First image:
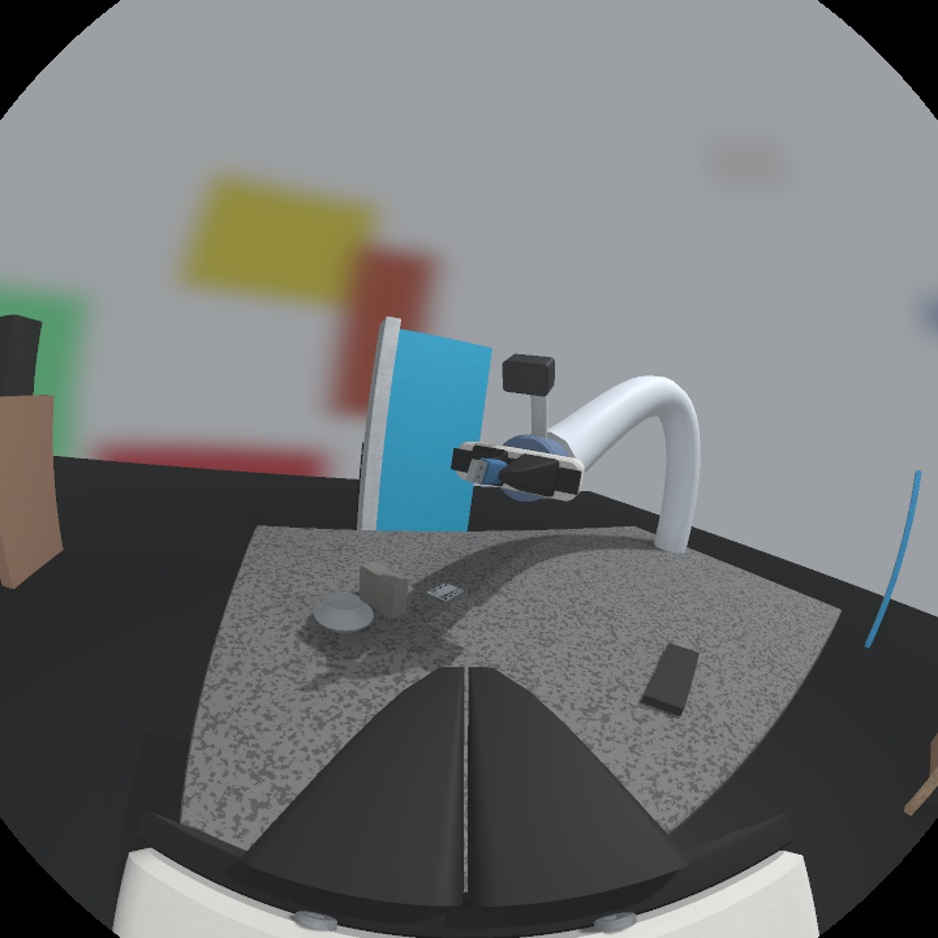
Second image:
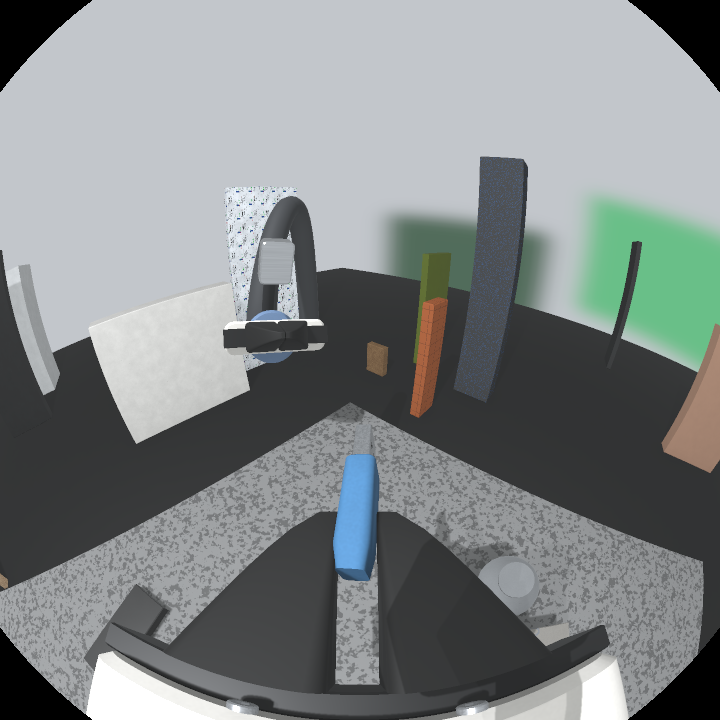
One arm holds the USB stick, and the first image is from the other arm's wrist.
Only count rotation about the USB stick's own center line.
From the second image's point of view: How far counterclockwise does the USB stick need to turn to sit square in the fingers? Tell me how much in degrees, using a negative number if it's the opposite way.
-9

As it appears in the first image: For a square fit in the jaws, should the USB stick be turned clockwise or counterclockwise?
Counterclockwise

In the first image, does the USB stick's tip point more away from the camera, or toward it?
Toward

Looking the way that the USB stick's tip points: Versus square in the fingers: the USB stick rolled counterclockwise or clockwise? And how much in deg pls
Counterclockwise, 9 deg
